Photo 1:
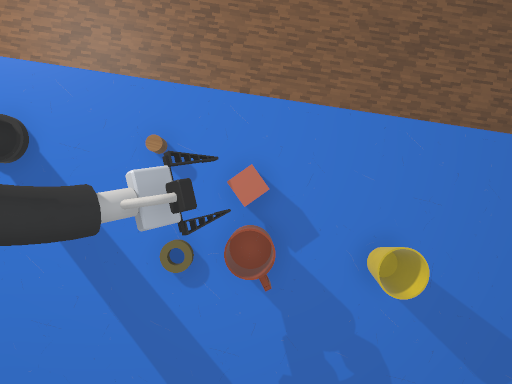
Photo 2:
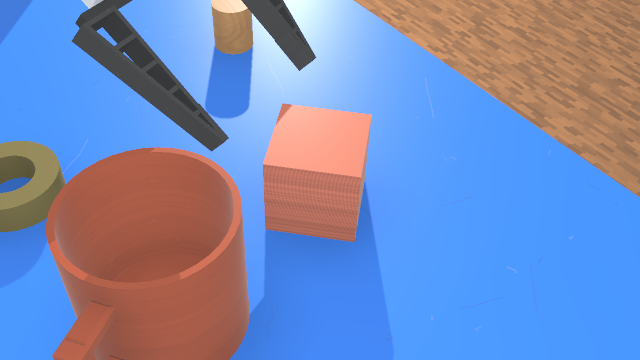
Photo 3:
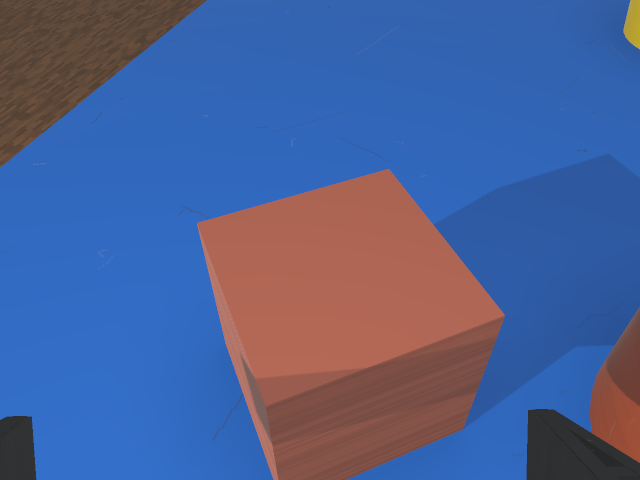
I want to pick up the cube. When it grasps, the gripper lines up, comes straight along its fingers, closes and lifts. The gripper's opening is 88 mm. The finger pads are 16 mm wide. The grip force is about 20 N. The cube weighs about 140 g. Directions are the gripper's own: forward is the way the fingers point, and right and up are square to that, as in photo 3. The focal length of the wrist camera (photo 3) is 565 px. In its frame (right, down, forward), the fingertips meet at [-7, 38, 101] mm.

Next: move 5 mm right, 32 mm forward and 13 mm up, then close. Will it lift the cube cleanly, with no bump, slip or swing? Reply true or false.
true

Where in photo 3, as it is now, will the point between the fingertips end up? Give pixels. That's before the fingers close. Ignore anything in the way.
[312, 332]

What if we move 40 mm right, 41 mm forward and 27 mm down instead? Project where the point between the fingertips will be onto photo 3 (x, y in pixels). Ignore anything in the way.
[452, 476]

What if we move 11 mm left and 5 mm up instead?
[215, 426]

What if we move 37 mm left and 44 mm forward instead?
[150, 373]

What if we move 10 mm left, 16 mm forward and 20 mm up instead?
[234, 320]

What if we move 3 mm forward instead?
[281, 447]

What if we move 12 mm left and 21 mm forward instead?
[231, 407]
